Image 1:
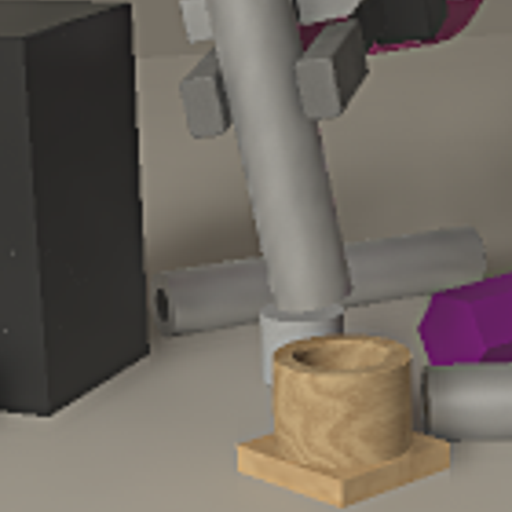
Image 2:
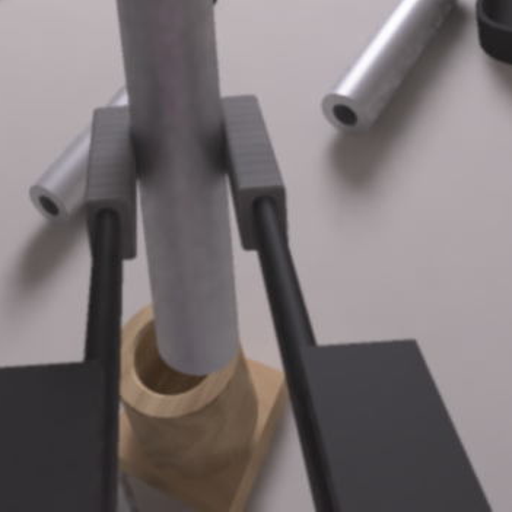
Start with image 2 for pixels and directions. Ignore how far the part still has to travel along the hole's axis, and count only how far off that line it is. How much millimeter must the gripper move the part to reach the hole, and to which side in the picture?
6 mm to the left

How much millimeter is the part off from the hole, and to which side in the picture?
6 mm to the right

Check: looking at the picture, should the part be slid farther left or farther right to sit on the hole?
Farther left

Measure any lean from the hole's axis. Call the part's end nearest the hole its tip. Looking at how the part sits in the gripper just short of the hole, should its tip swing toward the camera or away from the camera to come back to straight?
Its tip should swing 4° away from the camera.

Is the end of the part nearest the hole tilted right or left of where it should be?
left

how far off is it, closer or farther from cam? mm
closer, 9 mm

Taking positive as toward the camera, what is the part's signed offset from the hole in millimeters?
+9 mm

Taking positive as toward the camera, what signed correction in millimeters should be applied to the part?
-9 mm
